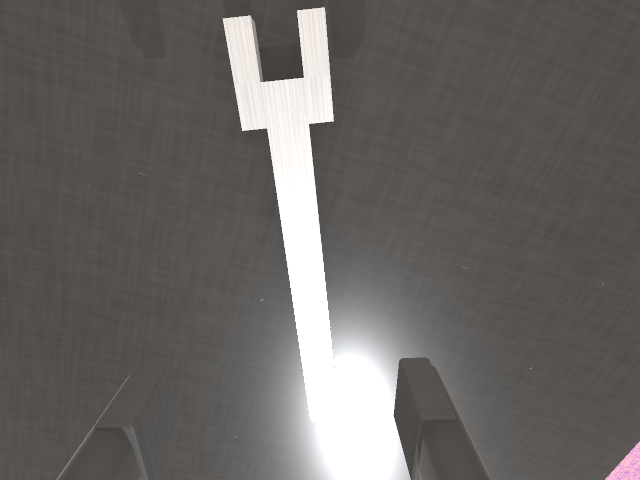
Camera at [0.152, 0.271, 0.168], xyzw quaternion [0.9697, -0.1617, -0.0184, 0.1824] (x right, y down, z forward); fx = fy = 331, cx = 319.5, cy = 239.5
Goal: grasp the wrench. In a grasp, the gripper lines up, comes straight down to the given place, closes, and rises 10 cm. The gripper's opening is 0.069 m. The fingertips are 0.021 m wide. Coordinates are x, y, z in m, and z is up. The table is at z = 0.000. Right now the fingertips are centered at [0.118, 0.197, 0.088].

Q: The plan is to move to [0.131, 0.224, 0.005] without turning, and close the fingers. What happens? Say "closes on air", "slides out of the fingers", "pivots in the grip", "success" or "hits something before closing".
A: success

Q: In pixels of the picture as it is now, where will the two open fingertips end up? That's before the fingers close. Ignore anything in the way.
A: [235, 221] and [369, 219]

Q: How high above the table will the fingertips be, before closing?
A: 0.005 m

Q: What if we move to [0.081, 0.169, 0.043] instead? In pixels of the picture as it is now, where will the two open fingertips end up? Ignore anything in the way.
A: [168, 381] and [313, 377]

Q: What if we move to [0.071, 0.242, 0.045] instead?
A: [55, 255] and [229, 253]
